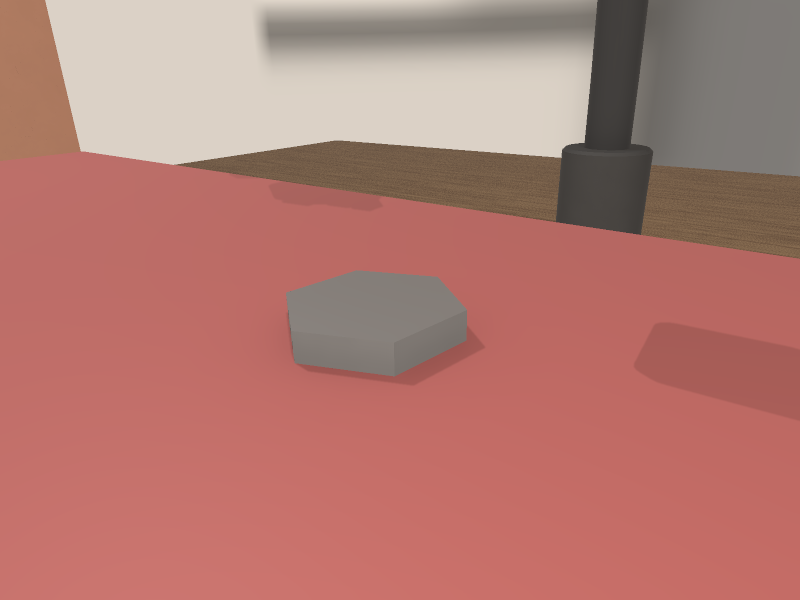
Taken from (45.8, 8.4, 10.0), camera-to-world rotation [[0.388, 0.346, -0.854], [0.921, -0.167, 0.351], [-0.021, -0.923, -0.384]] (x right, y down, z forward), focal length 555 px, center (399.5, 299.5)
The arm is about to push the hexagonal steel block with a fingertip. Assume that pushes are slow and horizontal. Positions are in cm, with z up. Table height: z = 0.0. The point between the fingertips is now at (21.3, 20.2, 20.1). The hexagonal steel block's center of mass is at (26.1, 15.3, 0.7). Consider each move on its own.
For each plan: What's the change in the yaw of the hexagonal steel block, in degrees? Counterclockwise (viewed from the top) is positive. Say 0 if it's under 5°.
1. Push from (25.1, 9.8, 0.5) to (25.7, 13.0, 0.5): 0
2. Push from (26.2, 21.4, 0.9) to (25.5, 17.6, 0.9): 10
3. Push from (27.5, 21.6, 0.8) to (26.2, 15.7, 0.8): 0
